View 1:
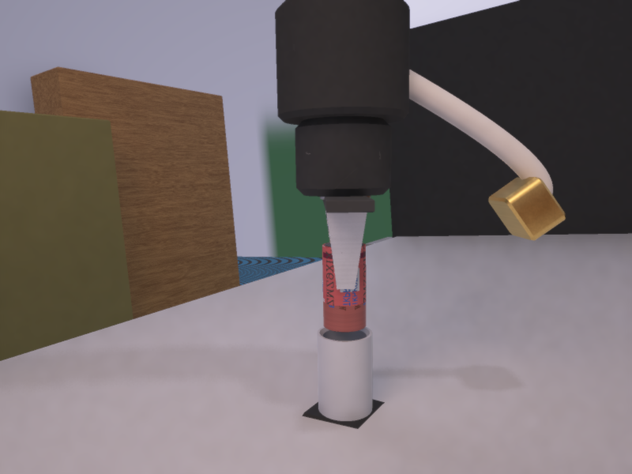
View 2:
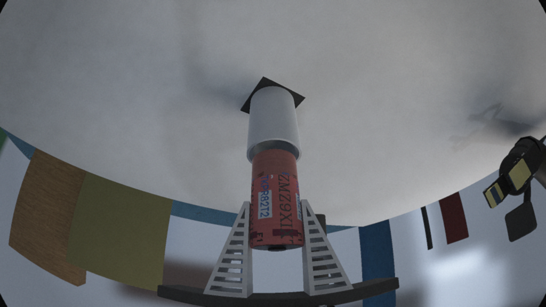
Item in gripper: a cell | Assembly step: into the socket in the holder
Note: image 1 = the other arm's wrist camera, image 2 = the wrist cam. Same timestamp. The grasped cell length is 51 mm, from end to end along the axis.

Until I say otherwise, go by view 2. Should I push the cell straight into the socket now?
Yes. It's lined up and straight, so guide it straight in.
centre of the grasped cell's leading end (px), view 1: (344, 325)
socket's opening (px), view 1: (344, 332)
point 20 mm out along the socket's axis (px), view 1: (344, 300)
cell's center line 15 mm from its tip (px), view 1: (344, 301)
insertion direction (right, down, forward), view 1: [0.02, 0.99, 0.14]
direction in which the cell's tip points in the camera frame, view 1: [0.02, 0.99, 0.14]
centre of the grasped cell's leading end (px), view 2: (274, 161)
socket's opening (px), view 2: (274, 155)
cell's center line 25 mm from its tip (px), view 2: (275, 201)
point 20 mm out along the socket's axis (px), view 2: (275, 185)
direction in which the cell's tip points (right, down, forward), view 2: [-0.03, -0.82, 0.58]
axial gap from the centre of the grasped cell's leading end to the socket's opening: 4.2 mm
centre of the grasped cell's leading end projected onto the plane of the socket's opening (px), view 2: (273, 155)
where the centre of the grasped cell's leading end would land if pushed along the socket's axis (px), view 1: (344, 332)
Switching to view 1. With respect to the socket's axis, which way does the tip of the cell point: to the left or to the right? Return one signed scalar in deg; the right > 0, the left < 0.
0
